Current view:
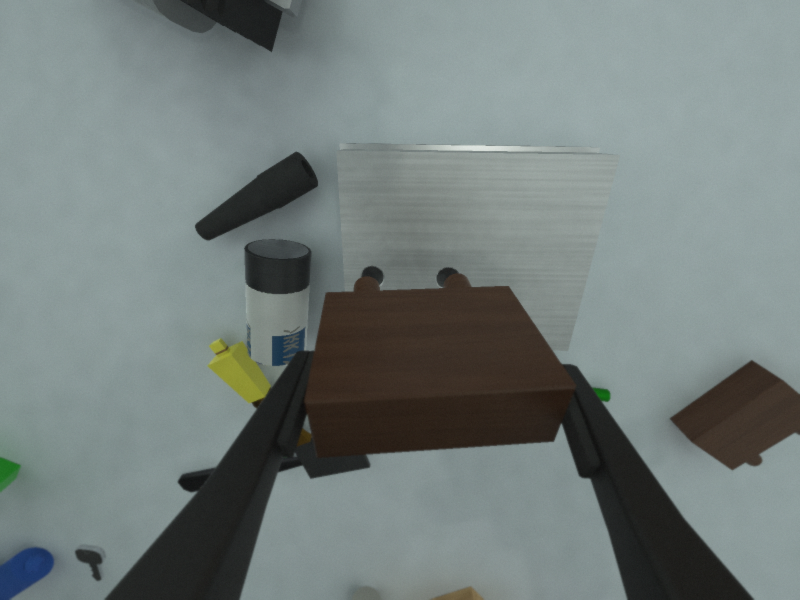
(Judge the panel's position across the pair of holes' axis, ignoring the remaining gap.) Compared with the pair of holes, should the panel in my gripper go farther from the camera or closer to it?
It should go farther from the camera.
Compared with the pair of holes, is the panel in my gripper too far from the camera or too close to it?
It's too close to the camera.
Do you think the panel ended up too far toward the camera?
Yes
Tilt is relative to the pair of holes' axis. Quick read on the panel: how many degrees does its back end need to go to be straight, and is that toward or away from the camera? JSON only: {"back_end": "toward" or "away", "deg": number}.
{"back_end": "toward", "deg": 7}
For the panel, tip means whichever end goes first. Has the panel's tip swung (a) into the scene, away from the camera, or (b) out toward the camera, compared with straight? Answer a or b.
b
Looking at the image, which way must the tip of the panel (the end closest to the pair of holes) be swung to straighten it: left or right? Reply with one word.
right
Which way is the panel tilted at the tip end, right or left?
Left
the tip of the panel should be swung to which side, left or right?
right
